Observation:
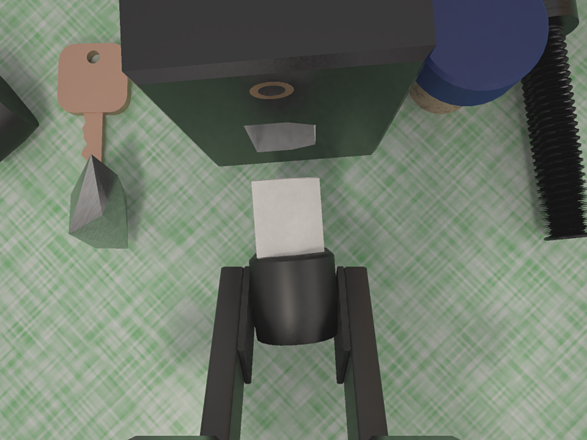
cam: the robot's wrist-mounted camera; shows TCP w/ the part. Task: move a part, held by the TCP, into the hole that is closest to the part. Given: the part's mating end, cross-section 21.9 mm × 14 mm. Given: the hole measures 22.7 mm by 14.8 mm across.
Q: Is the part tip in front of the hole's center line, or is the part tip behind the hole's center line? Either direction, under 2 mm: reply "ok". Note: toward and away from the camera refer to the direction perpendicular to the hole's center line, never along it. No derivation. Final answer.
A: ok
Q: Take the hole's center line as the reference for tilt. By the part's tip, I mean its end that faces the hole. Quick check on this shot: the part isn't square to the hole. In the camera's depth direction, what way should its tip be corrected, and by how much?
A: Away from the camera, 5.6°
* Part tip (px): [286, 182]
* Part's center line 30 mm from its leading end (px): [295, 313]
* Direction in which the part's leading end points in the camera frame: [-0.07, -1.00, -0.02]
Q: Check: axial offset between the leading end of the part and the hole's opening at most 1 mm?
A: No
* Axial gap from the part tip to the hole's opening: 10 mm
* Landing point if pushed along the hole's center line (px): [283, 137]
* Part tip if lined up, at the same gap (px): [286, 182]
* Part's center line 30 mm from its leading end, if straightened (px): [295, 315]
